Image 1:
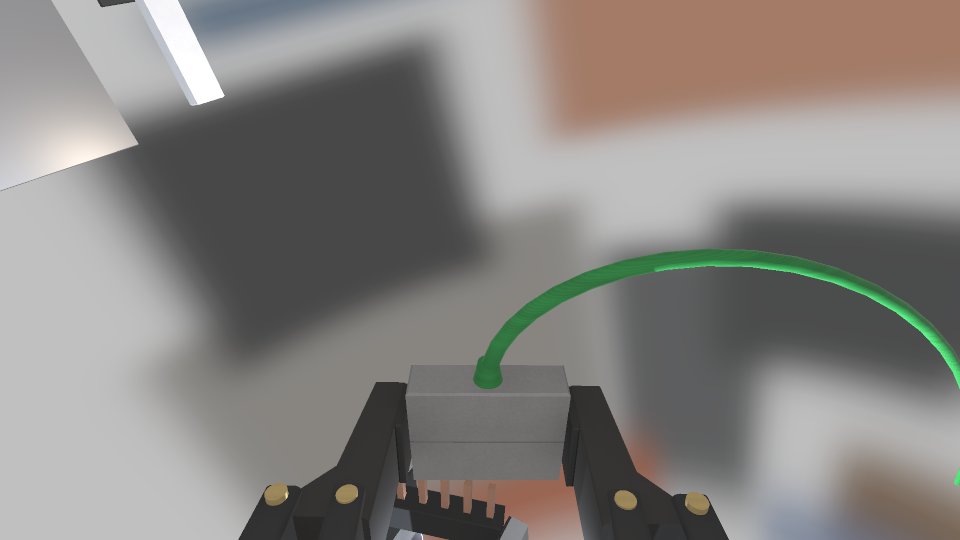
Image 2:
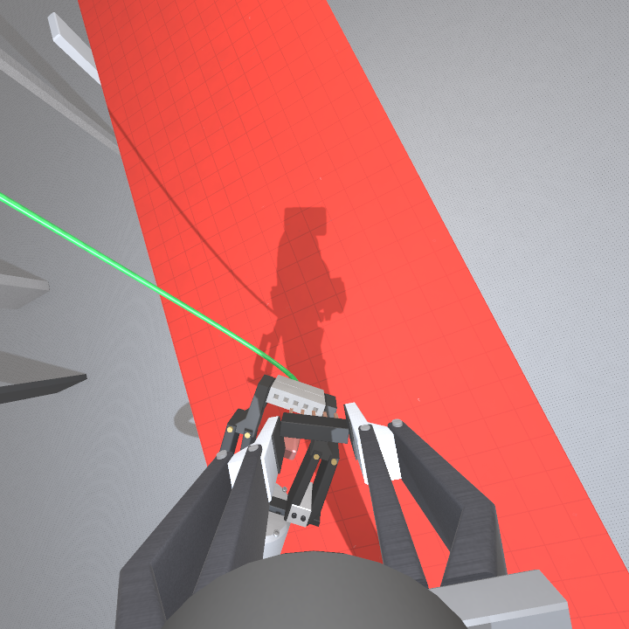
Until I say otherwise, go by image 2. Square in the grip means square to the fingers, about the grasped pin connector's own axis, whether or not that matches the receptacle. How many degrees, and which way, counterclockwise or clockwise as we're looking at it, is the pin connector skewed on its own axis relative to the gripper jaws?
17 degrees clockwise

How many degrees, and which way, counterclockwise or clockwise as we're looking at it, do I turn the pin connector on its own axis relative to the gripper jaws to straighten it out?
17 degrees counterclockwise

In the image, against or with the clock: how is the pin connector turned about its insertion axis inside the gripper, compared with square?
with the clock

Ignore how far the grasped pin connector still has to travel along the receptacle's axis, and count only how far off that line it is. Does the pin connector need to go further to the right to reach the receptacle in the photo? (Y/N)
N

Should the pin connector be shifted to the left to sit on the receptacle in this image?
Yes

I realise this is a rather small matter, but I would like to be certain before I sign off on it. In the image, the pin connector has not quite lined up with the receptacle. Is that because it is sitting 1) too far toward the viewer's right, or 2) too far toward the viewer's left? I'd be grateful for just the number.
1

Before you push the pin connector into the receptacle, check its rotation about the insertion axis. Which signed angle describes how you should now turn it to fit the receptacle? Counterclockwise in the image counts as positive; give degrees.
-12°
